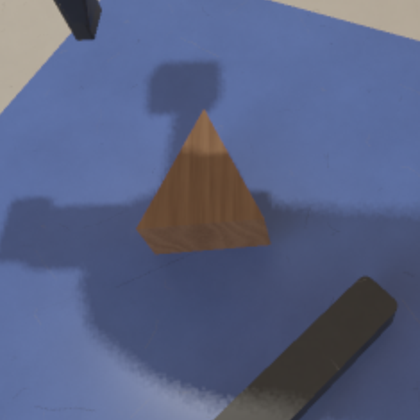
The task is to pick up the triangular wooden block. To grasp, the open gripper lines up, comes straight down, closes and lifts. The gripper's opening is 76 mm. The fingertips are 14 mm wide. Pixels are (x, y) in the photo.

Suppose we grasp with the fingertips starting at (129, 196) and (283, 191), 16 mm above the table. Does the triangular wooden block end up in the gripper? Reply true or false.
true
